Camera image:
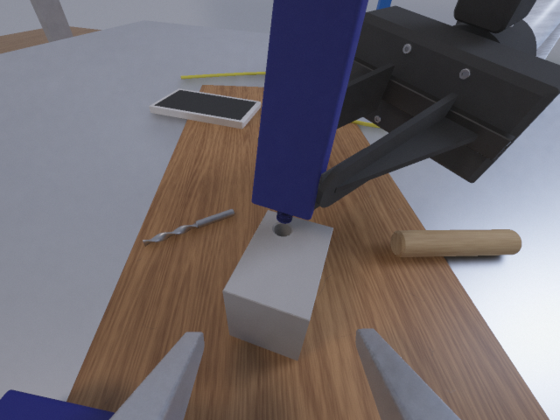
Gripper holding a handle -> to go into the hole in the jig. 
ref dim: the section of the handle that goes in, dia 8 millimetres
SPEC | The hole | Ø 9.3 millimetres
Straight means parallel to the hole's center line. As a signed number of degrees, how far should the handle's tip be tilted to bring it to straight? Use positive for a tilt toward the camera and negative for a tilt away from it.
-4°
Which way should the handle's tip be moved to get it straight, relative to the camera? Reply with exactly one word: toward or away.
away
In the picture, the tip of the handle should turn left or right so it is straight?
right
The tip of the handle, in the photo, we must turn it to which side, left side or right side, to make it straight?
right
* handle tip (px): (284, 218)
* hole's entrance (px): (282, 228)
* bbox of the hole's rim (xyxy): [273, 222, 291, 235]
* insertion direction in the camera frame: [-0.06, 0.74, 0.67]
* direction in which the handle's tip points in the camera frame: [-0.13, 0.78, 0.61]
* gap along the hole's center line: 7 mm
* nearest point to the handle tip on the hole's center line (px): (283, 218)
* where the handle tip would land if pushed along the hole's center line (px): (283, 228)
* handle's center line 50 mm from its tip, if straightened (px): (293, 121)
